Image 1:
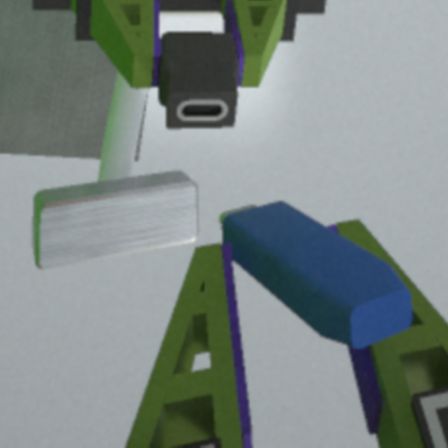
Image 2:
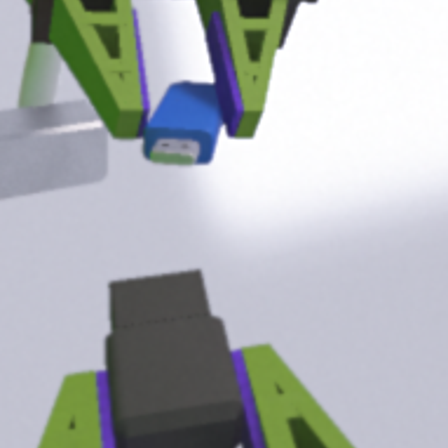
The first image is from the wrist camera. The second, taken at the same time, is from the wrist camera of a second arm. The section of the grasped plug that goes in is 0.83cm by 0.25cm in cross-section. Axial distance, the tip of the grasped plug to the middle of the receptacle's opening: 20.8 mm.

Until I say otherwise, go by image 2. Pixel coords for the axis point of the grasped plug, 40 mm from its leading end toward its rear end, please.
[197, 98]

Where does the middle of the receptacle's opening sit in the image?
[155, 294]

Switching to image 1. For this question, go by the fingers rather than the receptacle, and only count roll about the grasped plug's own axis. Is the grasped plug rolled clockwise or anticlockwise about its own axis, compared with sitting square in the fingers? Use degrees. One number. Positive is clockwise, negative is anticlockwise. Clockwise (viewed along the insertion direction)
2.8

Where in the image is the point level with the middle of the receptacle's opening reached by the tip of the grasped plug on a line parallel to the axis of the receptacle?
[226, 141]

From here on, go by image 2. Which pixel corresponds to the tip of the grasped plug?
[172, 158]

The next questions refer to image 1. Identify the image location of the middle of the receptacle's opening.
[202, 110]

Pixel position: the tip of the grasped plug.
[237, 214]

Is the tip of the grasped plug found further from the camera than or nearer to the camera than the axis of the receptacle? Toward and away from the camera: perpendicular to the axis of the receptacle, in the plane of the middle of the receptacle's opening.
further

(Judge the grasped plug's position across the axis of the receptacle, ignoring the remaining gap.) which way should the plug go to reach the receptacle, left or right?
left

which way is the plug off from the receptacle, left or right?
right

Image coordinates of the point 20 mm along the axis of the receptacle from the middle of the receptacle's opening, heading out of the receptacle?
[210, 177]

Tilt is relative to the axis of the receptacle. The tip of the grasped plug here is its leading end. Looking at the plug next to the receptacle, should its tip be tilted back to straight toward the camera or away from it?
Its tip should be tilted back toward the camera.

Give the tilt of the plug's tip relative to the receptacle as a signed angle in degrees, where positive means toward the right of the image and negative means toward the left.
-21.7°

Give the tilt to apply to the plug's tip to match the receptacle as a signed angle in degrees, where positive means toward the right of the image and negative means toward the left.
+21.7°

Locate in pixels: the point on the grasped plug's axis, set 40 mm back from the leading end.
[360, 302]

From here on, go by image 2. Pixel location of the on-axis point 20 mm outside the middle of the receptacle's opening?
[139, 199]

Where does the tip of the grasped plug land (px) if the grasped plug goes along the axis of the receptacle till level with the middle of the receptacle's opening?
[193, 254]
